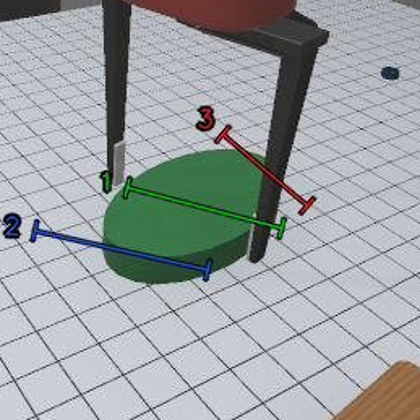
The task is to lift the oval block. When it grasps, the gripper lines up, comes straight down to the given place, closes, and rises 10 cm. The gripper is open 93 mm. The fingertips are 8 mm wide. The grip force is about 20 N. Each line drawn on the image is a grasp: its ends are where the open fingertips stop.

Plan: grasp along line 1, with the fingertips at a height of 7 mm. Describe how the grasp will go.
It's held firmly, and lifts cleanly.
